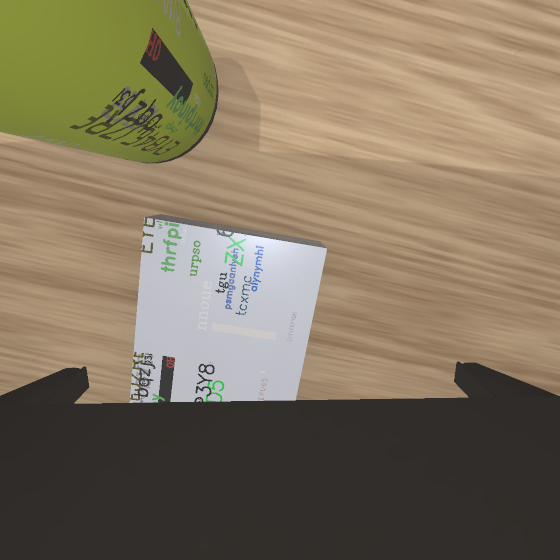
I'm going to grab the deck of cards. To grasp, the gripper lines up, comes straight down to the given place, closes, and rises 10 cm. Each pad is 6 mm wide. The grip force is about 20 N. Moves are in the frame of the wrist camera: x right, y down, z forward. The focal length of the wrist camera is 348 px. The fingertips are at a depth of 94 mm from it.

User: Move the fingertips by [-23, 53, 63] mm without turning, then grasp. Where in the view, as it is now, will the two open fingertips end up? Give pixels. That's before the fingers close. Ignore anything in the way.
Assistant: [114, 455] and [335, 451]

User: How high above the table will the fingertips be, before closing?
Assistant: 8 mm

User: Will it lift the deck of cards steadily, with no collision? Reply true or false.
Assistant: false

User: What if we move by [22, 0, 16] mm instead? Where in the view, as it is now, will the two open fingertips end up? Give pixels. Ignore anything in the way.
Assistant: [185, 362] and [499, 358]

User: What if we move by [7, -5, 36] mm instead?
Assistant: [160, 335] and [423, 332]

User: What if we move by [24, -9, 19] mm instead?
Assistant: [193, 331] and [498, 328]

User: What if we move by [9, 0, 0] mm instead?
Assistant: [120, 376] and [486, 371]

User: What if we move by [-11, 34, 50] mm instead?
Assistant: [128, 426] and [368, 422]
